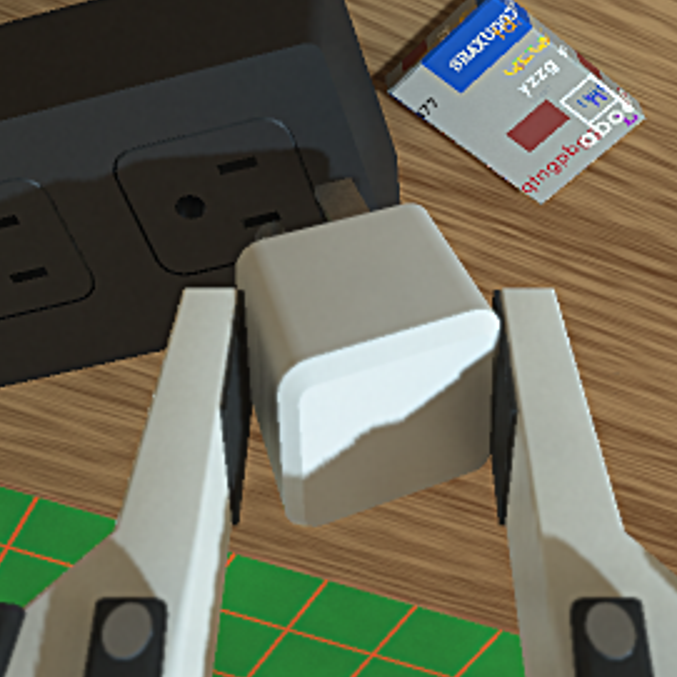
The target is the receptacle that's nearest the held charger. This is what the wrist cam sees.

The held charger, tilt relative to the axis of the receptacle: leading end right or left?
left
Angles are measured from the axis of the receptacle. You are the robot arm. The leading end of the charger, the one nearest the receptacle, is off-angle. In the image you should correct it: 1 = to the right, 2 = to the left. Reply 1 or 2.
1
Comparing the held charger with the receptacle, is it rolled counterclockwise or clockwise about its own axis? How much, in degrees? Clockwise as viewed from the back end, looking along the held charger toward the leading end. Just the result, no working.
16° clockwise
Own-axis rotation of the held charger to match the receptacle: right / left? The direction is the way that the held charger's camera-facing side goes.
left
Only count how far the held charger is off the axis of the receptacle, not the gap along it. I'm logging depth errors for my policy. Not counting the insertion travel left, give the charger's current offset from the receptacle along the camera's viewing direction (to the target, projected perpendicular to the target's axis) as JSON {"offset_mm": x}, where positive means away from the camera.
{"offset_mm": -5}
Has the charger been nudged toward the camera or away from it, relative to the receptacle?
Toward it
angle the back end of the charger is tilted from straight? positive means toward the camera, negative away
+8°
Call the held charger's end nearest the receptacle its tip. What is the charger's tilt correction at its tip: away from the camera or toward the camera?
The tip needs 8° toward the camera.
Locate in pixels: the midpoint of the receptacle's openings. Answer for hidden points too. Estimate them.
[221, 199]
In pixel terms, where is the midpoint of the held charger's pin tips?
[303, 223]
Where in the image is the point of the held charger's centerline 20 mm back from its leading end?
[342, 306]
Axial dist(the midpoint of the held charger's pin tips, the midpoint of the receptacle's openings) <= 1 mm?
no
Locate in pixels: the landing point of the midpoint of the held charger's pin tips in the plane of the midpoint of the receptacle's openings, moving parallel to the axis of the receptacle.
[306, 183]
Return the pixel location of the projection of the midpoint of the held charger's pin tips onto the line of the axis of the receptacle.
[214, 240]
